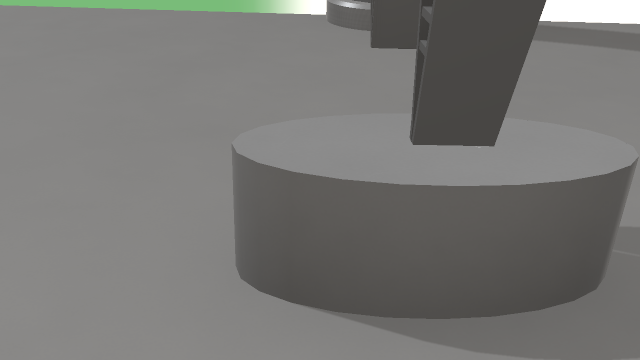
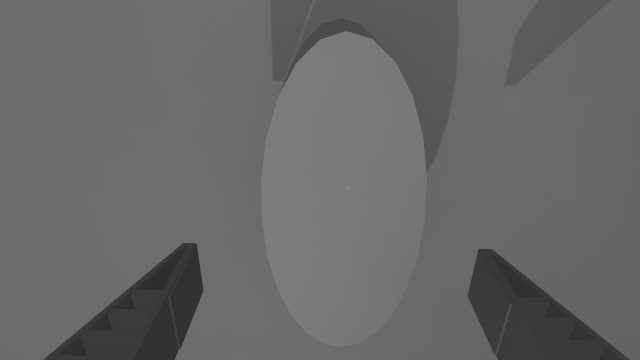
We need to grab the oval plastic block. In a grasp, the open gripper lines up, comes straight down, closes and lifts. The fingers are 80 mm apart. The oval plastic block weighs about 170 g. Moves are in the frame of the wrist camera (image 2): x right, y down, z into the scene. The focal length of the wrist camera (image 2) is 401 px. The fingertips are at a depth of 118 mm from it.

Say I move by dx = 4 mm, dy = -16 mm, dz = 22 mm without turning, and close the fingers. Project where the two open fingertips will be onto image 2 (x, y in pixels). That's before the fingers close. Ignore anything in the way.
(231, 208) and (461, 212)

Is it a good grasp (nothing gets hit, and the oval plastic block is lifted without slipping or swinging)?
Yes

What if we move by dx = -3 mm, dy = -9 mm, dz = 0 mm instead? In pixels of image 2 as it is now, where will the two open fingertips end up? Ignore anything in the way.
(188, 238) and (460, 243)
